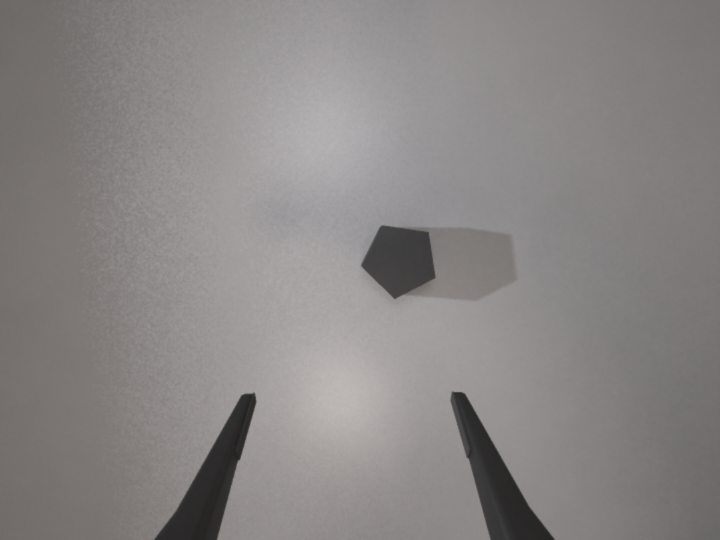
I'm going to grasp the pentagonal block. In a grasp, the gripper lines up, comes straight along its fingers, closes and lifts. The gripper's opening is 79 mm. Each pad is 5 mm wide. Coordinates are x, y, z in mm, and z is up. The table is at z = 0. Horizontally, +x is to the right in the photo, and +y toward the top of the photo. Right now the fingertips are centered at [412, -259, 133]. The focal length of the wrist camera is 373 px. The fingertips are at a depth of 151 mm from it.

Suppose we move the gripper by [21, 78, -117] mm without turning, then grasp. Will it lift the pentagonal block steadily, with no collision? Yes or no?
No

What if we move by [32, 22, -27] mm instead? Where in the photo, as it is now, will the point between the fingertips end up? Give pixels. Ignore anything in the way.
[420, 326]

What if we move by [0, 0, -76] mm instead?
[353, 344]

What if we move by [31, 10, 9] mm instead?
[436, 378]

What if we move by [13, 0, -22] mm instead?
[382, 376]
